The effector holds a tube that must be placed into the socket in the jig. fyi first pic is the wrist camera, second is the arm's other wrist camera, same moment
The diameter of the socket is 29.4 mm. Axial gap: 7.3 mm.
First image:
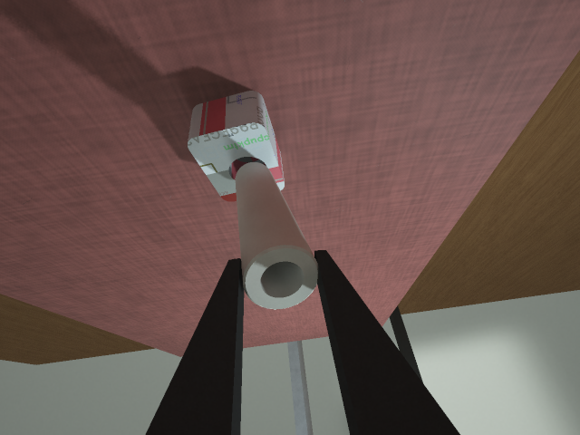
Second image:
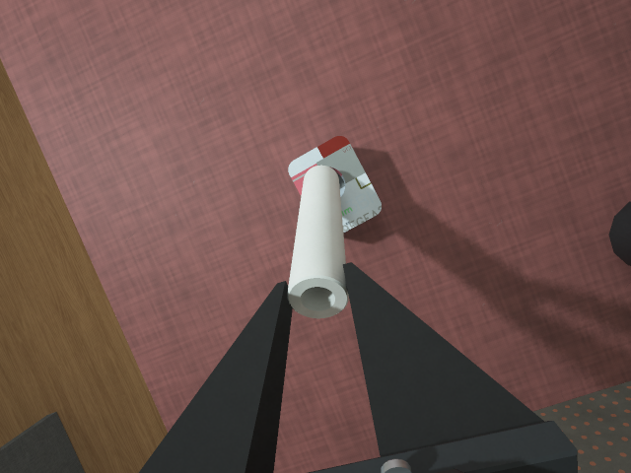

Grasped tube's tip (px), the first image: [254, 180]
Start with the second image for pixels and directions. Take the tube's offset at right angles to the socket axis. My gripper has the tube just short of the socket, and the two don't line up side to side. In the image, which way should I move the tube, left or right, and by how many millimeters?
Right, 4 mm
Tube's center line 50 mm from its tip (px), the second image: [320, 215]
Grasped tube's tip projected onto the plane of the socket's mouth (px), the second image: [321, 183]
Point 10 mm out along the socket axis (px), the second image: [326, 184]
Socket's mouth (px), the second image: [327, 185]
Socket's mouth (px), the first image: [248, 171]
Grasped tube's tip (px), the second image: [321, 182]
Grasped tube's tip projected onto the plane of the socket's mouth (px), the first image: [253, 173]
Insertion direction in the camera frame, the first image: [-0.11, -0.82, 0.57]
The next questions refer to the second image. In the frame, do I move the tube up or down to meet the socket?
down
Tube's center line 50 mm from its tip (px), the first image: [261, 204]
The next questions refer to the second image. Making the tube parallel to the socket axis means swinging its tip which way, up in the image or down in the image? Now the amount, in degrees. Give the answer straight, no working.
Down, 31°
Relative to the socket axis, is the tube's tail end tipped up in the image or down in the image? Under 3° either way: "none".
Down
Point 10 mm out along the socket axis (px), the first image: [248, 180]
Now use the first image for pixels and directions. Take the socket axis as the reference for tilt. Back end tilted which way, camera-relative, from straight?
Toward the camera.
